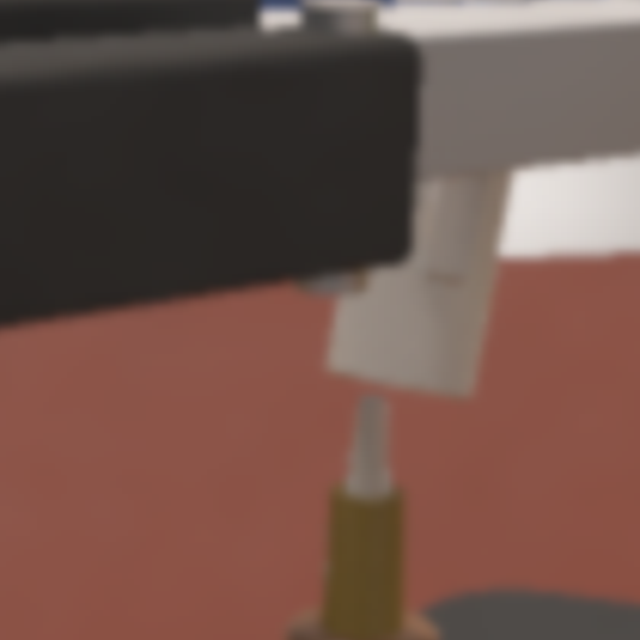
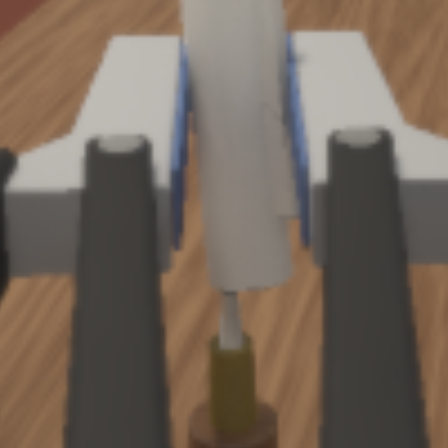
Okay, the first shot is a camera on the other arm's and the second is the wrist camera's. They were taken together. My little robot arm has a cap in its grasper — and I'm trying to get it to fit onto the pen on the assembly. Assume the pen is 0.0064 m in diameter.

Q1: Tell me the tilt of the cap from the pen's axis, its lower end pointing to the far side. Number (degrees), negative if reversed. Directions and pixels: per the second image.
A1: -15
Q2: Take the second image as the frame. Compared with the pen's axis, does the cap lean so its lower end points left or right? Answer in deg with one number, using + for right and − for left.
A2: 5
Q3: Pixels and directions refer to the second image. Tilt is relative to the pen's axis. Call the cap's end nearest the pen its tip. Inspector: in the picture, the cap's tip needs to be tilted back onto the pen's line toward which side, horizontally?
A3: Left
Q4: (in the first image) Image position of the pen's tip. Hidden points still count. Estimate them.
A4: (372, 398)
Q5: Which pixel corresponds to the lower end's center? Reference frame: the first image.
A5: (398, 386)
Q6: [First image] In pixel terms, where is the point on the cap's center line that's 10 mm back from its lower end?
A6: (424, 251)
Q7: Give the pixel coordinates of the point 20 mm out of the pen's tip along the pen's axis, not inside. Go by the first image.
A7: (384, 127)
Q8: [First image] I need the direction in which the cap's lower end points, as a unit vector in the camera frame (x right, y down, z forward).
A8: [-0.19, 0.97, 0.13]
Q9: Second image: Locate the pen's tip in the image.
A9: (230, 292)
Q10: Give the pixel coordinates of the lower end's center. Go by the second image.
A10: (251, 280)
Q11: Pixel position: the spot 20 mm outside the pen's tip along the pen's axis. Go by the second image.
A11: (226, 146)
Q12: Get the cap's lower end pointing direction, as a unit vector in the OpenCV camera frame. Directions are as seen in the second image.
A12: [0.10, 0.99, -0.04]
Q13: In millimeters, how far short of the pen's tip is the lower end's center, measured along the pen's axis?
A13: 1.5 mm
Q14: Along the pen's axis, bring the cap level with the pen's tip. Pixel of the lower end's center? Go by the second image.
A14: (251, 291)
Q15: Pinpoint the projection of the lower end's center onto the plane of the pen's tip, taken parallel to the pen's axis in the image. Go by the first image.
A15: (397, 406)
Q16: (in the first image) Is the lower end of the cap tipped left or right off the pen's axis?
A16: left
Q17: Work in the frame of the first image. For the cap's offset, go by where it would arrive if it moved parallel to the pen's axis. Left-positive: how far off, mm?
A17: -1.9 mm
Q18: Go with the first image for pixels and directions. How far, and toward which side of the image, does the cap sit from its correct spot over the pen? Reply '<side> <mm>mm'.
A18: right 1.9mm
